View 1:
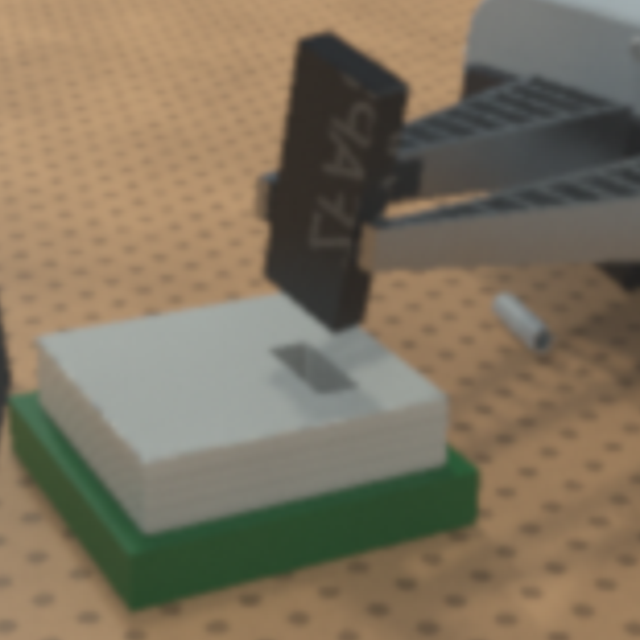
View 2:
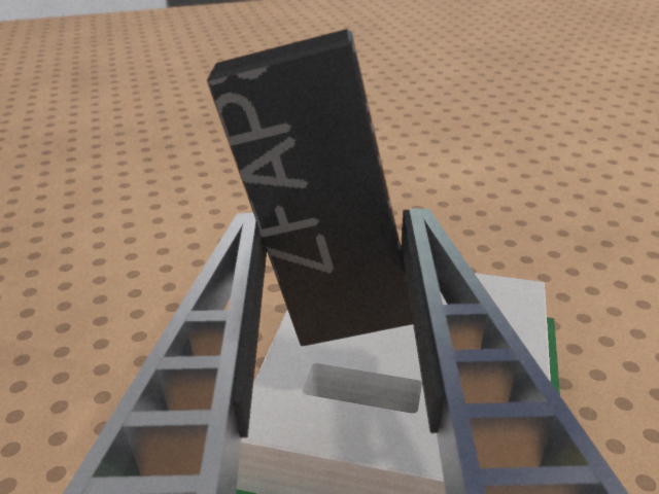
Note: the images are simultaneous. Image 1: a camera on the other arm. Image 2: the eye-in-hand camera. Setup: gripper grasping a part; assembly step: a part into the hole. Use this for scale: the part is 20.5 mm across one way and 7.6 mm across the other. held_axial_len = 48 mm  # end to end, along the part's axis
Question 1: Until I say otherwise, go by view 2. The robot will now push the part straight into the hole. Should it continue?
Not yet. Swing the part's rear end 14° right and 2° closer to the camera, pivoting on its tip. Roll it 14° clockwise, as seen from its rear end. Move the part 1.2 mm right and 1.5 mm closer to the camera. Then slide it straight in.

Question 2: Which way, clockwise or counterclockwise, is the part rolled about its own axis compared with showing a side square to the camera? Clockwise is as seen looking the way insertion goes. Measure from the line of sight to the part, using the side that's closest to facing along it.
clockwise
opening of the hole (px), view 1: (313, 367)
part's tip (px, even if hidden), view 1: (312, 301)
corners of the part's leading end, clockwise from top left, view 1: (264, 278), (291, 268), (361, 324), (333, 335)
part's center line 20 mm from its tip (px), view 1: (328, 207)
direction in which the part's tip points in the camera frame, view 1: [-0.14, 0.78, 0.61]
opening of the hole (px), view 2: (362, 387)
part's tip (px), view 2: (357, 324)
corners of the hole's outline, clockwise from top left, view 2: (312, 362), (422, 380), (417, 414), (301, 393)
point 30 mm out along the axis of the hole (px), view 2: (367, 253)
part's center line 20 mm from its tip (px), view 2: (329, 226)
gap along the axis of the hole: 14.0 mm
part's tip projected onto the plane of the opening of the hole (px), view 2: (356, 381)
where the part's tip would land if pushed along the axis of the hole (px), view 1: (310, 371)

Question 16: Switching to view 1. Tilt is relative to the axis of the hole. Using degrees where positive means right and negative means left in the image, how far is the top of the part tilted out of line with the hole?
7°

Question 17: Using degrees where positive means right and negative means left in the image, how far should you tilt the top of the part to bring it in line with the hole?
-7°
